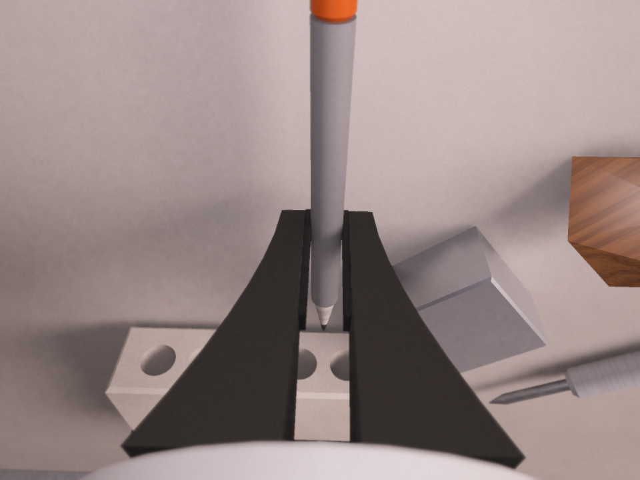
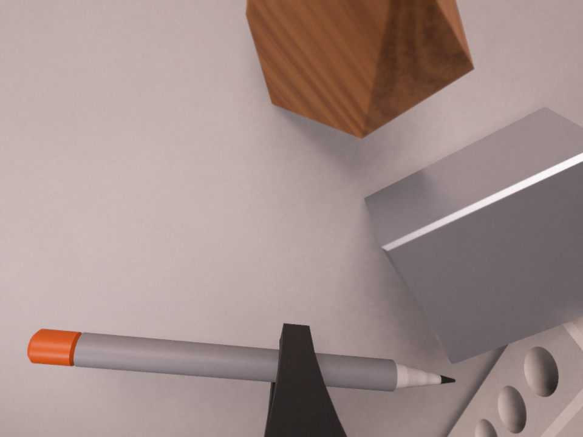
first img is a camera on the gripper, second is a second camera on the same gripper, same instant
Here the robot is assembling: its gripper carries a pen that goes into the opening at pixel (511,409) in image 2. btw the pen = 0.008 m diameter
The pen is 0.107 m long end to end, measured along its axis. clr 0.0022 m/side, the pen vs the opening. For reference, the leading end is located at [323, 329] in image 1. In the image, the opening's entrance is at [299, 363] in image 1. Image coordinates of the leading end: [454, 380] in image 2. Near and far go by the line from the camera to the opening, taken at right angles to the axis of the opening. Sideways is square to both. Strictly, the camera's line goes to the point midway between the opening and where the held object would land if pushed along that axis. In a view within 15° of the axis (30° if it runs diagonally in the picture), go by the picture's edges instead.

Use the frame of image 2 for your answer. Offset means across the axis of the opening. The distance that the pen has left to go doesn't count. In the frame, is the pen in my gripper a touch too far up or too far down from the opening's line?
up
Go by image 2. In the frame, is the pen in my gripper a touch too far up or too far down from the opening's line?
up
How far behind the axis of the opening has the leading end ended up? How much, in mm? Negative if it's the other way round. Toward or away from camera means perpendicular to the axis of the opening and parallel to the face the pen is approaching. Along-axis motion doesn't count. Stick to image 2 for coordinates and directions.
-6
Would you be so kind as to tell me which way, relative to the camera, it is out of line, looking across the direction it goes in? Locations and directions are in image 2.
Toward the camera
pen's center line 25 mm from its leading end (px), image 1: [325, 281]
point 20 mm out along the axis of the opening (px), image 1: [297, 332]
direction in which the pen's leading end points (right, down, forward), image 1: [-0.01, 0.70, 0.72]
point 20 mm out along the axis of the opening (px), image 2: [444, 404]
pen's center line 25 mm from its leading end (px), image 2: [365, 373]
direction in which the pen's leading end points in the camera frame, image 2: [0.99, 0.12, 0.11]
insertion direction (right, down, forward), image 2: [0.99, 0.12, 0.11]
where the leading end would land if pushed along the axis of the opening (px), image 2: [522, 386]
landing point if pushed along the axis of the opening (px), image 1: [322, 360]
